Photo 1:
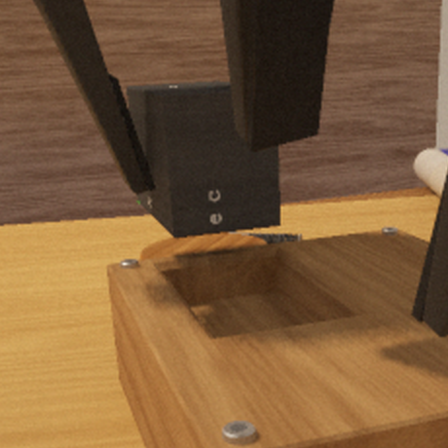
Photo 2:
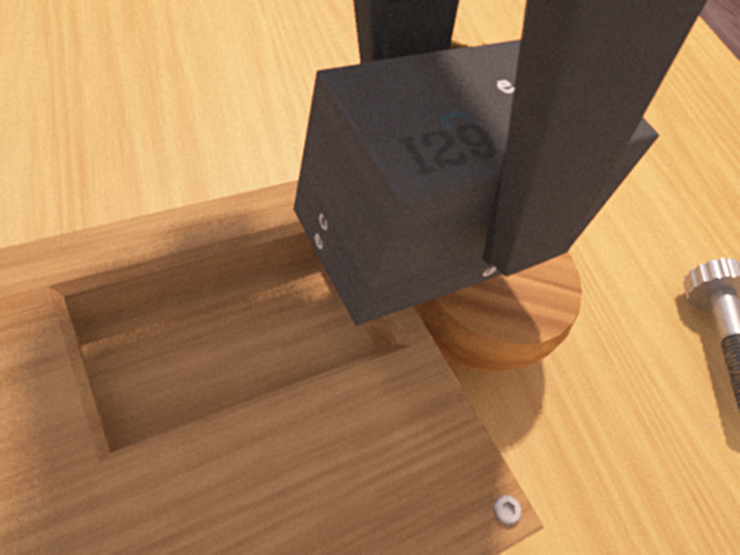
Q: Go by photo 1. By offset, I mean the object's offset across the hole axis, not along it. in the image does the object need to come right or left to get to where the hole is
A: right

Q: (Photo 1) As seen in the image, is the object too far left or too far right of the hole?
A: Too far left

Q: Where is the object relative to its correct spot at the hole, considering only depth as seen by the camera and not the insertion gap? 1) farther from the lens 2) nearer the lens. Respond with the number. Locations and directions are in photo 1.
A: 1
